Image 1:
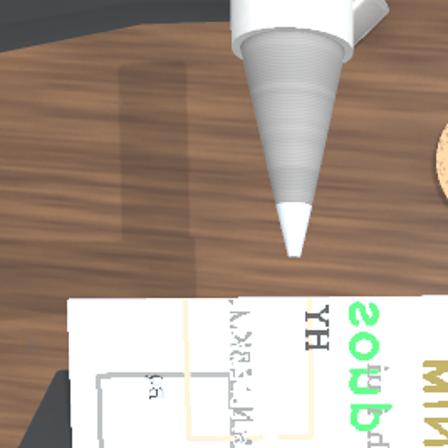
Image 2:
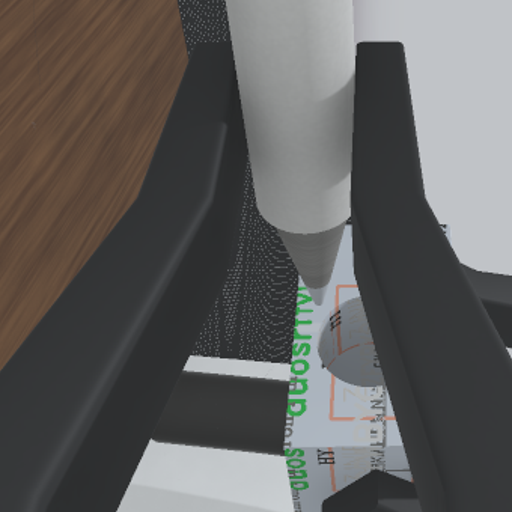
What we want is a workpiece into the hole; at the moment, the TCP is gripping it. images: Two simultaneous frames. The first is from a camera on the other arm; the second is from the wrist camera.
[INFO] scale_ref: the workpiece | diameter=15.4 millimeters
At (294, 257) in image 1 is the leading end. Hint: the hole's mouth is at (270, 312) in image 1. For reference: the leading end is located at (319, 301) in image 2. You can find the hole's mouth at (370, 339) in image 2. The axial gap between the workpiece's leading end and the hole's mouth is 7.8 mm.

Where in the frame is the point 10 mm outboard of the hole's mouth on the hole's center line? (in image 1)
(268, 227)
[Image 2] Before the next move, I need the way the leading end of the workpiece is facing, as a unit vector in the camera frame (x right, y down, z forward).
[-0.01, 0.75, 0.66]
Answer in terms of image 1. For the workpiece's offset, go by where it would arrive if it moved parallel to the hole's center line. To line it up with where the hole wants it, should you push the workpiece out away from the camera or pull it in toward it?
Pull in
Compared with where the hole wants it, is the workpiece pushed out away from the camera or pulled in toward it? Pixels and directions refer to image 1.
Pushed out
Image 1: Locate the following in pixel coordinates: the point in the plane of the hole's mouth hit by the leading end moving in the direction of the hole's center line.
(295, 318)
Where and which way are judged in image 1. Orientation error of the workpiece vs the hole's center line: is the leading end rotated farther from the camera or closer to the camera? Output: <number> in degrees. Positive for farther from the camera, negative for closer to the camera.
0
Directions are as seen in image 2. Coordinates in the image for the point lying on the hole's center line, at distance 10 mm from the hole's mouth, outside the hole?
(369, 304)
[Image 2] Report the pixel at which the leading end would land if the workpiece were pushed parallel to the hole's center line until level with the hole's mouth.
(321, 329)
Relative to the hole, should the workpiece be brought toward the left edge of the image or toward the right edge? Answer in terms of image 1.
It should be brought toward the left edge.
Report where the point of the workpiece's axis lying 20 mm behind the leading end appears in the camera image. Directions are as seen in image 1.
(293, 97)
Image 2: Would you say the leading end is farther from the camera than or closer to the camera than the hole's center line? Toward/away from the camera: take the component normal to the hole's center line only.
Farther
